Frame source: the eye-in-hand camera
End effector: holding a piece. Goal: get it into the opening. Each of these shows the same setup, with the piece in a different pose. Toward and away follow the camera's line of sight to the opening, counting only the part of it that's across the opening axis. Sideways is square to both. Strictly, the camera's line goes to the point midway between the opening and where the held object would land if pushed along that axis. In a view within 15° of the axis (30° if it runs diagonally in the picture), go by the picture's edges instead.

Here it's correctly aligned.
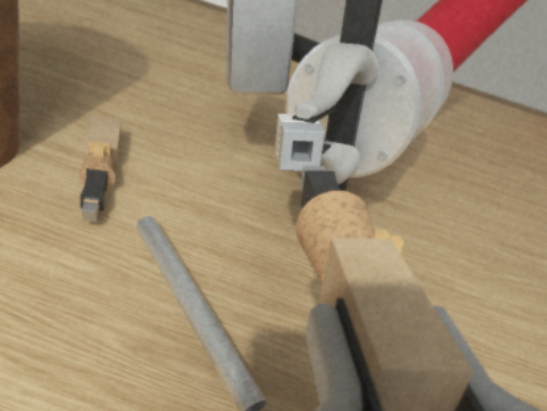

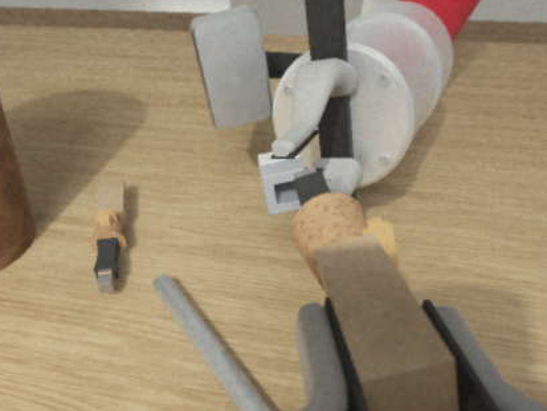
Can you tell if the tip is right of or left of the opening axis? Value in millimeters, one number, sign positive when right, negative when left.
+7.5
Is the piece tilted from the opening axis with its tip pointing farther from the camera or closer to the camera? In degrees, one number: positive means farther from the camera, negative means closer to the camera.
0
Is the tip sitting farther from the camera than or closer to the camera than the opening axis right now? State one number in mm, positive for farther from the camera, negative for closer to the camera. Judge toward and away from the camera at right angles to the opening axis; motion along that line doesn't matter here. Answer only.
-5.9
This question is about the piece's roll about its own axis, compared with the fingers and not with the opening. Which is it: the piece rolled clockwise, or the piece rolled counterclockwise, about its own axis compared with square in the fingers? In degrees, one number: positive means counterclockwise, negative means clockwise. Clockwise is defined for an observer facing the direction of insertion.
+21
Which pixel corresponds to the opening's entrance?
(286, 192)
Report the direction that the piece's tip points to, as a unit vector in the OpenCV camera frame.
[-0.04, -0.55, 0.83]
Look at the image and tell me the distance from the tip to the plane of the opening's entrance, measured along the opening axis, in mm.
8.4

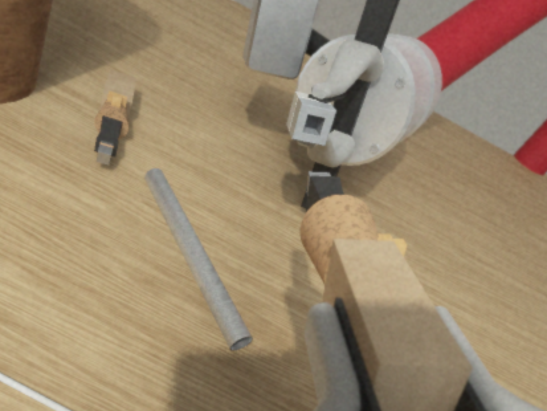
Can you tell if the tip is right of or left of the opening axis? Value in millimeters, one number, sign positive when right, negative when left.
-7.2
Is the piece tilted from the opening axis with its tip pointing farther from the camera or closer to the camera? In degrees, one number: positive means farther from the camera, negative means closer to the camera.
+3
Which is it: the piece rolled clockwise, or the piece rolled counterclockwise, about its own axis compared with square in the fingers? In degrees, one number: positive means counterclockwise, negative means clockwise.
0
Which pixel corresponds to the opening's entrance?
(313, 125)
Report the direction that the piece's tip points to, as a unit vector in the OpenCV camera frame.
[0.01, -0.54, 0.84]
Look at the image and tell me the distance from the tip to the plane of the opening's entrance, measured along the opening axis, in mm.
51.4

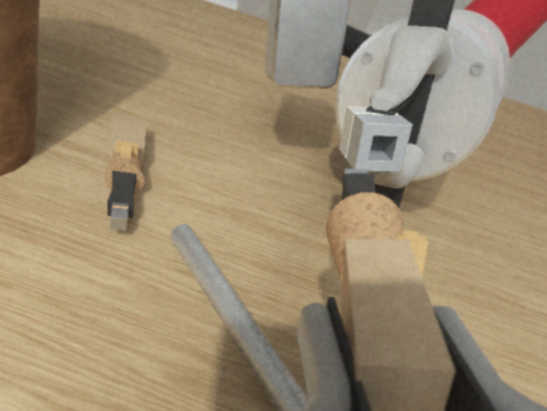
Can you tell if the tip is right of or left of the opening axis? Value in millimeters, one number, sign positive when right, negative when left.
-7.3
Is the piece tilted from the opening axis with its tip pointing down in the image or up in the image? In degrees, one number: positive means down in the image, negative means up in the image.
0
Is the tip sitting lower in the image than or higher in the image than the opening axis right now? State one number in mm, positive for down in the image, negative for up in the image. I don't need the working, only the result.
+9.0
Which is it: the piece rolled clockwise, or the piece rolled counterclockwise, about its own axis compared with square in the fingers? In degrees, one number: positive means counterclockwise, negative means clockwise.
+7
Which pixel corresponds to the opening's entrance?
(382, 148)
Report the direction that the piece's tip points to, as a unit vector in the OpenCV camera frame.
[0.16, -0.55, 0.82]
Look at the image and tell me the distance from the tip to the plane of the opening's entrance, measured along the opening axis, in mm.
0.7
